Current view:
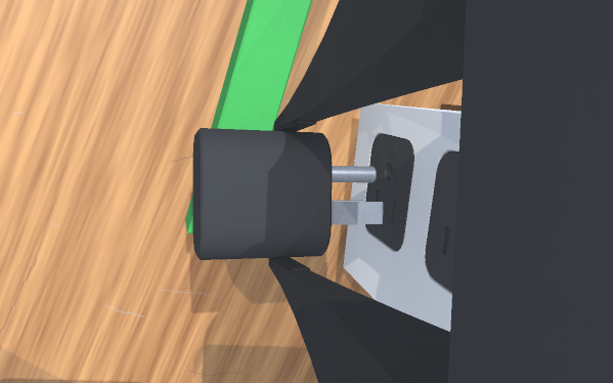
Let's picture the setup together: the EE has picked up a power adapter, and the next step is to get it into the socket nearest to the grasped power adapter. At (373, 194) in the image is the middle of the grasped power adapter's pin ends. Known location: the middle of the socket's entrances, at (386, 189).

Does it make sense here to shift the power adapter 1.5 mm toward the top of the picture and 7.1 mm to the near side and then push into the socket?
No. That move goes the wrong way. Twist the power adapter 11° clockwise, as seen from its tail end. Shift the power adapter 1.5 mm toward the top of the picture and 7.1 mm to the far side. Then guide it straight in.
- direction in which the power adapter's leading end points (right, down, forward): [0.96, 0.00, 0.28]
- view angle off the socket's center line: 65°
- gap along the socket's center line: 7.3 mm
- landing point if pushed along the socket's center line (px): (396, 195)
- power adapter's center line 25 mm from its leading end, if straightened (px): (292, 191)
